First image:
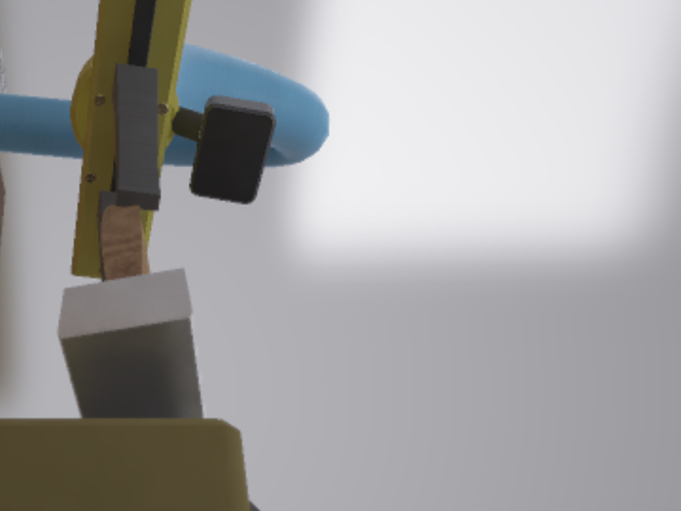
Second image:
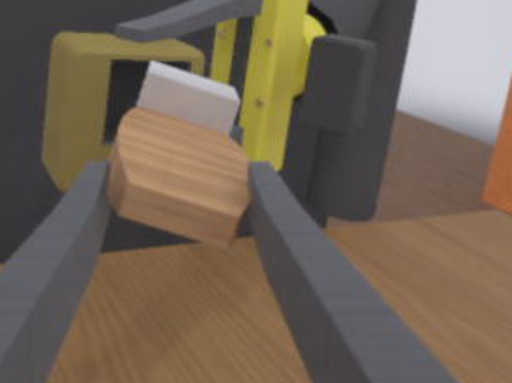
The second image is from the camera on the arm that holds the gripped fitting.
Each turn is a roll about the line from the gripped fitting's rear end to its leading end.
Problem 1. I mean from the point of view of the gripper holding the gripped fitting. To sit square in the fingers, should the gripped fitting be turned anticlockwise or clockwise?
anticlockwise

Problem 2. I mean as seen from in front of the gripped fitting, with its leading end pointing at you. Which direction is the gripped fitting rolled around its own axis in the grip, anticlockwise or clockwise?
anticlockwise

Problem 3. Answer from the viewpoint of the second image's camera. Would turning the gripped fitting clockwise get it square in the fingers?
no

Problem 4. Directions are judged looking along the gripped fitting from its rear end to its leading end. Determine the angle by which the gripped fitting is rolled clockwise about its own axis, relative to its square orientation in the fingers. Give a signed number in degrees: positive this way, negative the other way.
18
